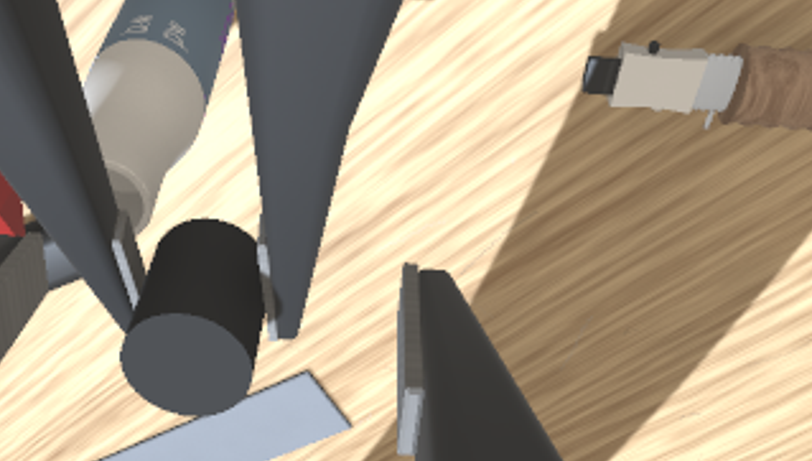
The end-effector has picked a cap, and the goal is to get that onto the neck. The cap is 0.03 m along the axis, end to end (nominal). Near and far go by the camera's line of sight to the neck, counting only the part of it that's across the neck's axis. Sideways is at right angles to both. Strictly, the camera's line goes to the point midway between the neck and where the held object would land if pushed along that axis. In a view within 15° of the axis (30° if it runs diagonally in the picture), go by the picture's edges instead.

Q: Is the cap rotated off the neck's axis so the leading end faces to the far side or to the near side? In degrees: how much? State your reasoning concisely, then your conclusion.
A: Leading end at [212, 269]
20 mm back along its center line: [195, 333]
If it were straight, that would be at [198, 334]
The difference has a component of 0.6 px to the near side
At about 4.28 px/mm, that's 0.6 / 4.28 = 0.1 mm
Its rear end leans asin(0.1 / 20) = 0° that way
So: 0°

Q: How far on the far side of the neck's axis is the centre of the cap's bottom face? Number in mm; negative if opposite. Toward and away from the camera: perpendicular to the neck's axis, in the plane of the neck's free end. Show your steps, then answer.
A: Leading end at [212, 269], neck at [105, 202]
Gap along the axis ≈ 2.8 mm
Pushed straight on, it lands at [214, 261]
Its miss has a component of 18.7 px to the far side
Scale that way ≈ 4.33 px/mm
Offset = 18.7 / 4.33 = 4.3 mm
So: 4.3

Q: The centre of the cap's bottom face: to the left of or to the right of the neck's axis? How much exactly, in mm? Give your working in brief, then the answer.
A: Leading end at [212, 269], neck at [105, 202]
Gap along the axis ≈ 2.8 mm
Pushed straight on, it lands at [214, 261]
Its miss has a component of 122.1 px right
Scale that way ≈ 5.37 px/mm
Offset = 122.1 / 5.37 = 22.7 mm
So: 22.7 mm right

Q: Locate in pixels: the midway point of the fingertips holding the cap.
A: [212, 324]

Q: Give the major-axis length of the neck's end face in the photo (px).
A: 99

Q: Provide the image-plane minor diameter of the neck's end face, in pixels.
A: 77
